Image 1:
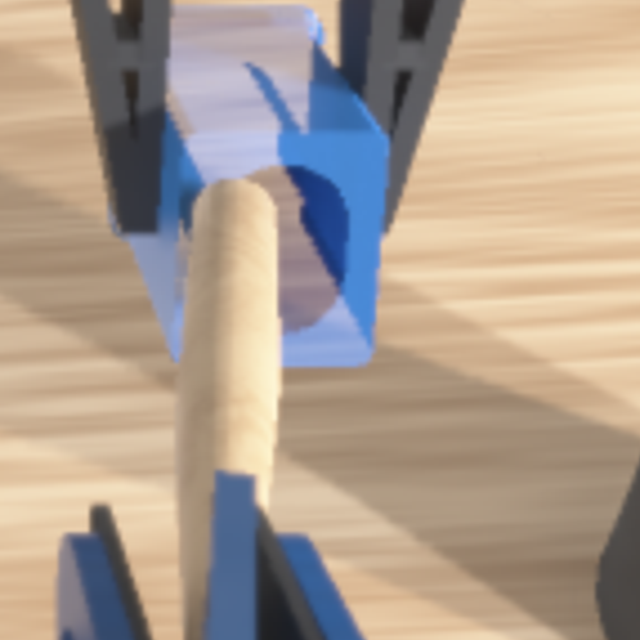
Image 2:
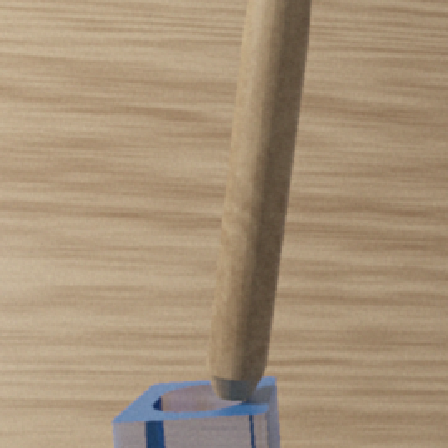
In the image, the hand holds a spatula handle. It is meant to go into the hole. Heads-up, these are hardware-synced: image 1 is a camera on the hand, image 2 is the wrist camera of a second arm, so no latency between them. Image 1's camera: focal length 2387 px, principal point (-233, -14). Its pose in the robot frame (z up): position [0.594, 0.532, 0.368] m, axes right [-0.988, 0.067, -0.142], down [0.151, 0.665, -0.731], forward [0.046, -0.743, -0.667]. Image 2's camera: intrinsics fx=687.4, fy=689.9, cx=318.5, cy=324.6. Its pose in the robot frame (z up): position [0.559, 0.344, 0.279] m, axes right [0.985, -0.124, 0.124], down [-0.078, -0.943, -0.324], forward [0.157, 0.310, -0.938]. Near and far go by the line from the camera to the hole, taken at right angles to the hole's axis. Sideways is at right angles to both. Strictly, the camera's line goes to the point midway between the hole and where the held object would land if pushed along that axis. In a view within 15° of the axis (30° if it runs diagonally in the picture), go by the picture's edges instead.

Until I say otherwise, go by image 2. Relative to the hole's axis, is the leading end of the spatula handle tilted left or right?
left
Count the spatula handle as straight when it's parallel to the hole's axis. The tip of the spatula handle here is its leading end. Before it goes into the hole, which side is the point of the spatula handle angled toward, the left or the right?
It's angled toward the left.
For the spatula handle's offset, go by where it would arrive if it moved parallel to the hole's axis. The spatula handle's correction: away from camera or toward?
Away from the camera.
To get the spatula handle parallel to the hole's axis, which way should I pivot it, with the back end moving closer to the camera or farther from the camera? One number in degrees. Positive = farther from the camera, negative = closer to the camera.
6.9
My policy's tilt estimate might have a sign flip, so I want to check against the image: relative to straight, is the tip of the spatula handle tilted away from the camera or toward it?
The tip is tilted away from the camera.
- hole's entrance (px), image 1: (278, 251)
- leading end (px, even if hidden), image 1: (232, 229)
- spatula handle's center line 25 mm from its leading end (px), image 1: (229, 308)
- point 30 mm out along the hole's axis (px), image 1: (345, 380)
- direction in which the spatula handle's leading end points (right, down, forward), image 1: [0.20, -0.20, 0.96]
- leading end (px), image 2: (234, 392)
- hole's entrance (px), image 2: (203, 396)
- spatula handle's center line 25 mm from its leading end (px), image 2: (254, 225)
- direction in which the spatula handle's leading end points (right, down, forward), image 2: [-0.14, 0.97, 0.20]
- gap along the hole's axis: 1.0 mm
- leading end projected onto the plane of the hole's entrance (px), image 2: (234, 398)
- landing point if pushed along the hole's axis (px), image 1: (230, 226)
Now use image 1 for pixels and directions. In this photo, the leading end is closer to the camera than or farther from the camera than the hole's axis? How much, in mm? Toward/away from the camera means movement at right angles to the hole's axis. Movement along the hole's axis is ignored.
4.9 mm closer
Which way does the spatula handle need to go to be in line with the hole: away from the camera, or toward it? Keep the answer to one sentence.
It needs to go away from the camera.
